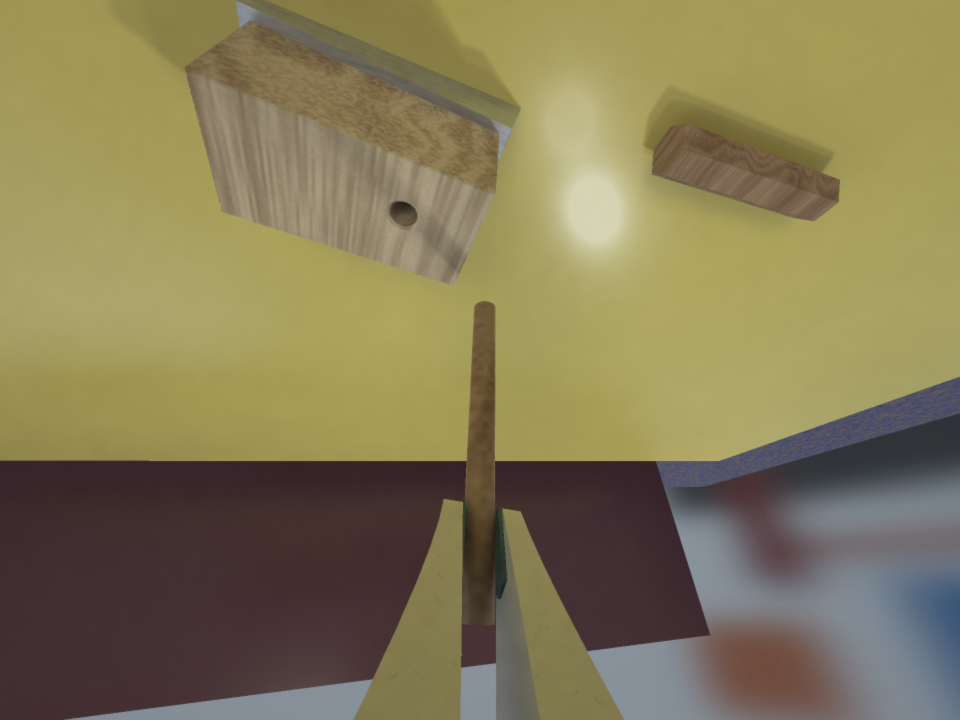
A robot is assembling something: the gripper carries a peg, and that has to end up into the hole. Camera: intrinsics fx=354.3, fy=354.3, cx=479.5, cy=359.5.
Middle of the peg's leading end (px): (484, 308)
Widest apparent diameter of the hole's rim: 30 px
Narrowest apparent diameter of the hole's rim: 23 px
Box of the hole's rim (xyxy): [388, 202, 417, 227]
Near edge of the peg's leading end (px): (487, 301)
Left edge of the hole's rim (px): (388, 212)
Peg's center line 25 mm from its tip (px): (482, 384)
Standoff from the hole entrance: 7.6 mm
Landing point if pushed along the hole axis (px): (486, 289)
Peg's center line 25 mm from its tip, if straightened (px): (479, 383)
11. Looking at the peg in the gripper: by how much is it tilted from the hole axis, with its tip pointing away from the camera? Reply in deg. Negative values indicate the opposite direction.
0
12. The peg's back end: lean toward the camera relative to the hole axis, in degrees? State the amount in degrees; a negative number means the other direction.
0
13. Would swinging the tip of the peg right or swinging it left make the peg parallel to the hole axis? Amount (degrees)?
2° right
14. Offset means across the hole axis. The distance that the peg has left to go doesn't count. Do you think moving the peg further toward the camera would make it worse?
No
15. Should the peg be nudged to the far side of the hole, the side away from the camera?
No
